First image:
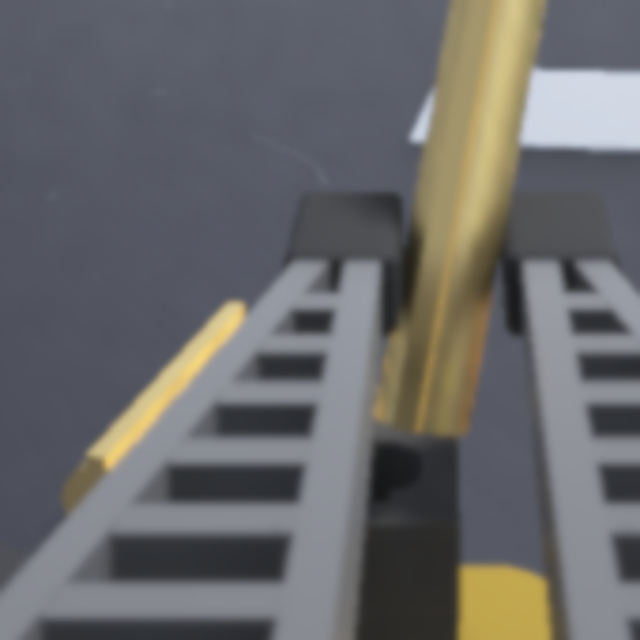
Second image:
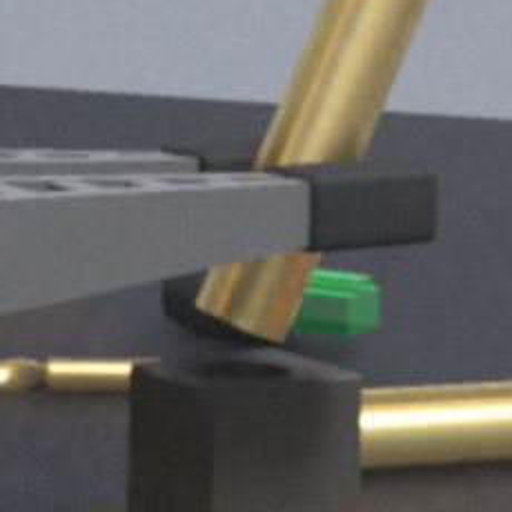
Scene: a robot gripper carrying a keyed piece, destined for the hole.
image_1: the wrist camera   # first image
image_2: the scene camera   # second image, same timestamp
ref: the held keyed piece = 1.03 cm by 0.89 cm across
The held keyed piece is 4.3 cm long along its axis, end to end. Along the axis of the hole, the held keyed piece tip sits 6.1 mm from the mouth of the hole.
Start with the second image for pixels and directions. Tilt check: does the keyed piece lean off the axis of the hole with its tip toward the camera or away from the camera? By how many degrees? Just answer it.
toward, 2°
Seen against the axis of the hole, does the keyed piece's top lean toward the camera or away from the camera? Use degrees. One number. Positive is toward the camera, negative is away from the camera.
-2
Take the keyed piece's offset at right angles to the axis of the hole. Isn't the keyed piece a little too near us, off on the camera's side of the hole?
Yes
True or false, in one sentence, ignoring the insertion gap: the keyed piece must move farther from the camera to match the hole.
True, it must move farther from the camera.
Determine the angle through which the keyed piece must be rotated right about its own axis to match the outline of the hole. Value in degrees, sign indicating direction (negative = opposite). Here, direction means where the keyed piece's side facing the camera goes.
+17
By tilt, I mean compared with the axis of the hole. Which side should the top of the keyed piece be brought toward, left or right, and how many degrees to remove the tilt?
Left, 21°
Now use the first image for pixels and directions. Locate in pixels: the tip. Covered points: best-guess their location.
[421, 423]
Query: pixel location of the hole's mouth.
[371, 464]
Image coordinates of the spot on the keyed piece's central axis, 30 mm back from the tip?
[479, 104]
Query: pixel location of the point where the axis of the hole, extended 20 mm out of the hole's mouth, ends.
[369, 268]
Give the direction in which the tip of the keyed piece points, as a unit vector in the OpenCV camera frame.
[-0.18, 0.98, -0.10]
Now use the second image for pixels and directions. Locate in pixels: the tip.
[246, 324]
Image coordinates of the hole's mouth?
[245, 368]
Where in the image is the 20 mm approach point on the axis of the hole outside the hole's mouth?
[249, 189]
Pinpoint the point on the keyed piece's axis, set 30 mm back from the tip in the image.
[354, 68]
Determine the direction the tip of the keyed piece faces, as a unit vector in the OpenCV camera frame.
[-0.38, 0.92, 0.06]
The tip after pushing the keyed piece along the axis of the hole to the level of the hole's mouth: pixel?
[245, 379]
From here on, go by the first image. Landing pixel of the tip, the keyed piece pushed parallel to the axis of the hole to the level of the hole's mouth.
[421, 483]
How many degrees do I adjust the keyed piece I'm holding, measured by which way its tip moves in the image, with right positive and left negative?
11°
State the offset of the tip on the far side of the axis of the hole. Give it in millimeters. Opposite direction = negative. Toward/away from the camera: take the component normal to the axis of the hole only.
-3.6
